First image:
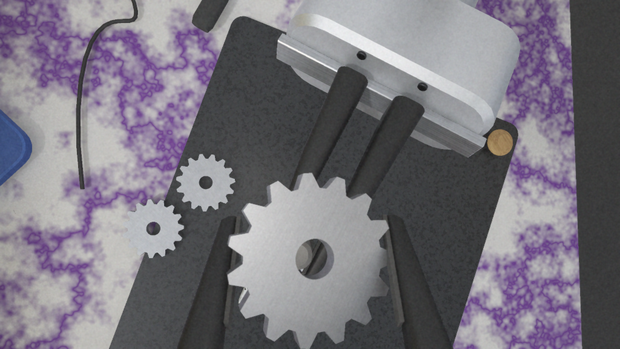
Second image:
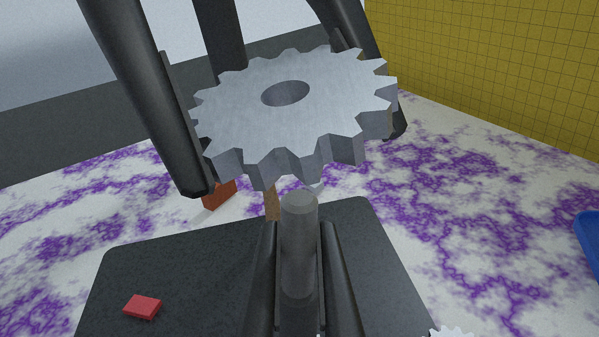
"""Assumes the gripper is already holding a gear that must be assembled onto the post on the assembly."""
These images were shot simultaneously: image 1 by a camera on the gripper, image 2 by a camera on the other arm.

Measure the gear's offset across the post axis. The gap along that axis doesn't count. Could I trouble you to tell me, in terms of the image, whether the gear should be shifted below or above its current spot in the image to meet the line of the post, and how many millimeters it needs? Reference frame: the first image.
Below, 3 mm
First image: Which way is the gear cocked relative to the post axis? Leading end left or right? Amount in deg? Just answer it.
Left, 14 degrees
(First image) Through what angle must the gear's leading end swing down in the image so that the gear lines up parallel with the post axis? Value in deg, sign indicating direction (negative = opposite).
0
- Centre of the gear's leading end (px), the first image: (309, 256)
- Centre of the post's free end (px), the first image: (297, 255)
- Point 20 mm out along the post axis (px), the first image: (296, 261)
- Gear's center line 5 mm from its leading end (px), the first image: (312, 258)
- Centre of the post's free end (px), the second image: (299, 197)
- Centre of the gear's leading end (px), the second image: (291, 118)
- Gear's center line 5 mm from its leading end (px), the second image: (287, 101)
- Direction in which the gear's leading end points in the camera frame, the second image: [0.20, 0.75, 0.64]
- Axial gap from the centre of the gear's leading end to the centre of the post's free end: 30 mm
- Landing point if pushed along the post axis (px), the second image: (291, 206)
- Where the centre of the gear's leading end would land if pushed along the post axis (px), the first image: (308, 248)
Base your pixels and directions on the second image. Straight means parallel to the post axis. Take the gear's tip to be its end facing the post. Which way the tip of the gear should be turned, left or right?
It should be turned to the left.
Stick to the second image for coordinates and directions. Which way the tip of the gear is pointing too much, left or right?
It points too much to the right.
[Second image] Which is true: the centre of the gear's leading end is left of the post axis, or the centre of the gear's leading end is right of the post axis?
Left
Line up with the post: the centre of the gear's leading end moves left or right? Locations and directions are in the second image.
Right
